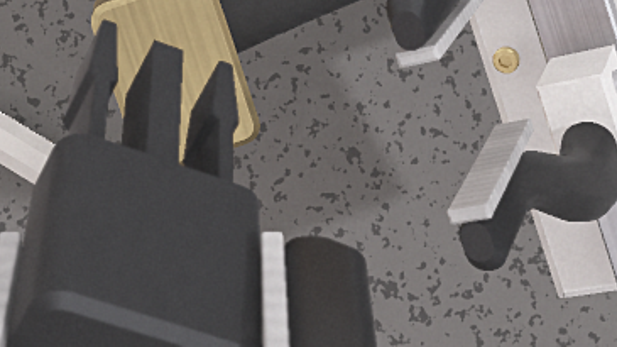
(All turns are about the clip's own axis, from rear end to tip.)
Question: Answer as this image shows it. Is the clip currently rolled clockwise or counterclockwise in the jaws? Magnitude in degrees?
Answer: Clockwise, 24°
